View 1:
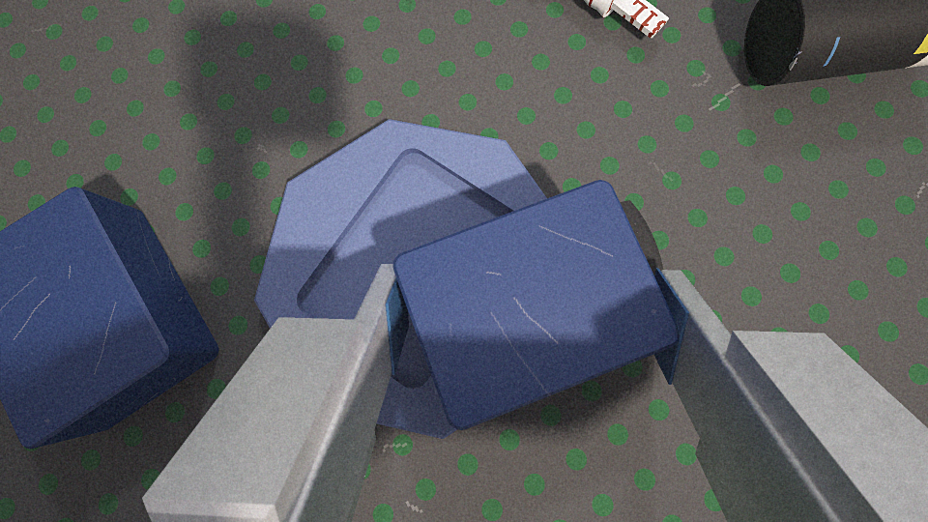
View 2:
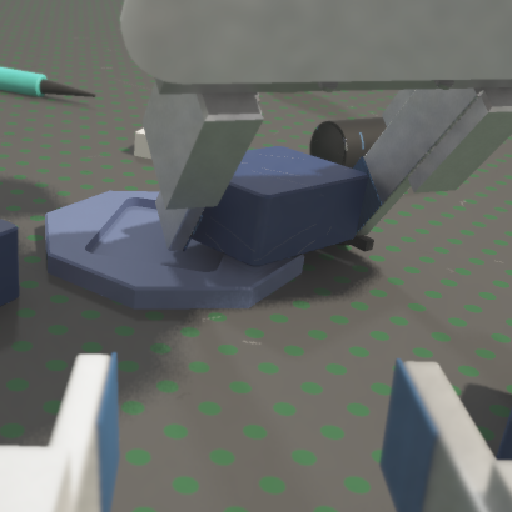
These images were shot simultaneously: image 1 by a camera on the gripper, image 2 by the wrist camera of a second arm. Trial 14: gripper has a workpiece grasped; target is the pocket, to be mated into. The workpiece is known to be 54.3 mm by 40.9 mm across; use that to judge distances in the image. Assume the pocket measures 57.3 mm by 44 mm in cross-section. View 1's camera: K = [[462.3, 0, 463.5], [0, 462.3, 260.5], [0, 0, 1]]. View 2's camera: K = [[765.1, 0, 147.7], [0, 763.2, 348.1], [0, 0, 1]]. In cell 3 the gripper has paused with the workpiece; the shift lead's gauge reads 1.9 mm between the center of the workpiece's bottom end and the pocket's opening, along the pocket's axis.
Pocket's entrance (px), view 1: (412, 263)
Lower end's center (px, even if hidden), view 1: (522, 307)
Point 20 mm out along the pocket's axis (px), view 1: (399, 250)
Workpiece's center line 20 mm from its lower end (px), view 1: (532, 299)
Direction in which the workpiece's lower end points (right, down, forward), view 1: [0.01, 0.19, 0.98]
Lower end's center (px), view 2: (263, 233)
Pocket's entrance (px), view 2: (167, 230)
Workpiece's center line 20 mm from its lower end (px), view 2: (272, 176)
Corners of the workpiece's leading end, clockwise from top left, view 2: (168, 228), (269, 205), (354, 238), (254, 267)
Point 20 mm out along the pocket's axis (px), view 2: (172, 175)
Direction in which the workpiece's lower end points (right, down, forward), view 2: [-0.09, 0.87, 0.48]
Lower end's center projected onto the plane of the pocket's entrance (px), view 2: (262, 238)
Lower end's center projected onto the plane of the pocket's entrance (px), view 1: (521, 308)

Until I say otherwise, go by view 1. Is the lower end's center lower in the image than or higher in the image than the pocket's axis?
Lower

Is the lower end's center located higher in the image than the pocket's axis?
No

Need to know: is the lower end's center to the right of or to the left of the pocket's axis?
Right

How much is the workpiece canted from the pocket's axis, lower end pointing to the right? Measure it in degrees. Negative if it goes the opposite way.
-2

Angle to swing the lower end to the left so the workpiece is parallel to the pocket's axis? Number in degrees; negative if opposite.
-2

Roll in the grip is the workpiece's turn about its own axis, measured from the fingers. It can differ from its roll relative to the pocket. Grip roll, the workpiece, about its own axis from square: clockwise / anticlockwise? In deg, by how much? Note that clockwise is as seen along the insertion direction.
Anticlockwise, 23°

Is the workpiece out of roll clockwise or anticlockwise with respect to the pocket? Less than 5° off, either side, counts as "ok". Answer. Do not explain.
Clockwise
